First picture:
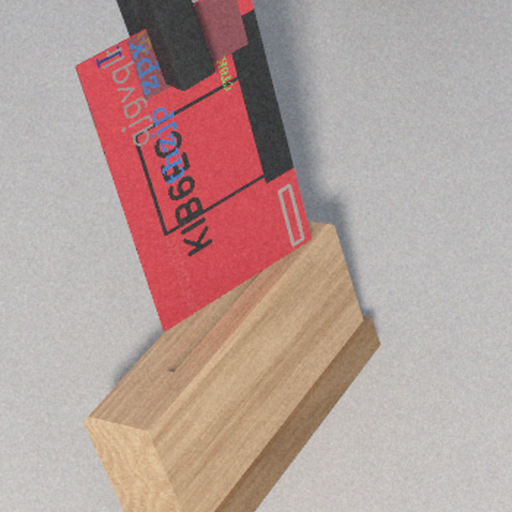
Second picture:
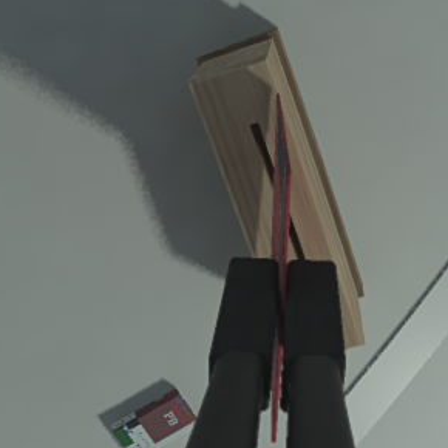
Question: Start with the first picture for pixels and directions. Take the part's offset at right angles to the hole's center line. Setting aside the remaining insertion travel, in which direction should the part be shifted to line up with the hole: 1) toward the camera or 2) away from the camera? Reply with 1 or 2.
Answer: 1
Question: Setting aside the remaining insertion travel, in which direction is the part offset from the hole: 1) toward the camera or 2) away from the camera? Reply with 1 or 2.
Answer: 2
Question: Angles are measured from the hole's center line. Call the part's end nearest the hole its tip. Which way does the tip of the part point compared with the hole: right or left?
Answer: Left
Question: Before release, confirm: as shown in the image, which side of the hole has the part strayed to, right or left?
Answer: Right
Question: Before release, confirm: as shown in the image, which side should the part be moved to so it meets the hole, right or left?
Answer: Left
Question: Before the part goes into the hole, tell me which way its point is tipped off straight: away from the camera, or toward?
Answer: Away
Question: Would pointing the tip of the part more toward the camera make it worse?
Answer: No
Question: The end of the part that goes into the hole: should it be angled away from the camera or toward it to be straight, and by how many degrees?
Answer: Toward the camera, 1.5°
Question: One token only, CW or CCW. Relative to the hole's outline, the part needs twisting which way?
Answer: CCW
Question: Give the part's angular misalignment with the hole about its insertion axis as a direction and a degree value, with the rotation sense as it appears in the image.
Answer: clockwise 20.4 deg
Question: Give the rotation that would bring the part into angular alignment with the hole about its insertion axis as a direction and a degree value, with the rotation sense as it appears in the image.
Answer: anticlockwise 20.4 deg
